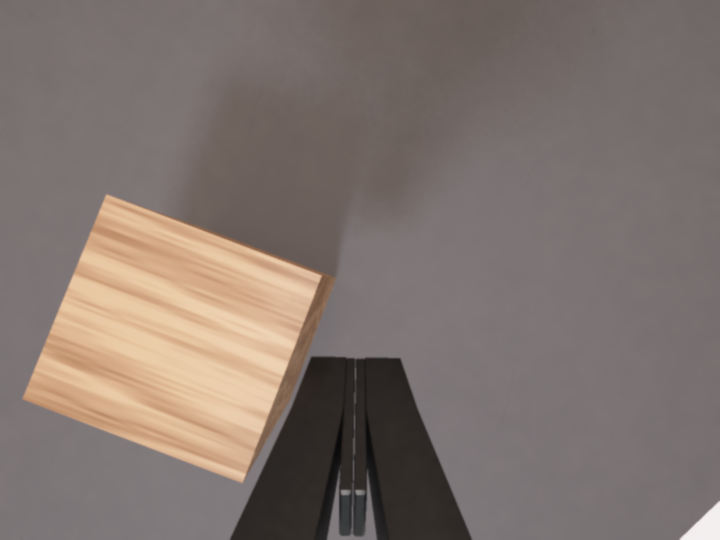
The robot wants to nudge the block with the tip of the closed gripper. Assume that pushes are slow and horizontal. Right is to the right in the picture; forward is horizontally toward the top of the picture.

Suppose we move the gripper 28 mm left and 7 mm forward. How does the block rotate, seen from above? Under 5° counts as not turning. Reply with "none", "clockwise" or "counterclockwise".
none

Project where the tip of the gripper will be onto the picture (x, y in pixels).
(252, 351)

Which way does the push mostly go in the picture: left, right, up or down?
left

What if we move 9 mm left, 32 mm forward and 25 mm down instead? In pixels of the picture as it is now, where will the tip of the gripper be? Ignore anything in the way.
(331, 263)

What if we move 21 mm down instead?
(355, 358)
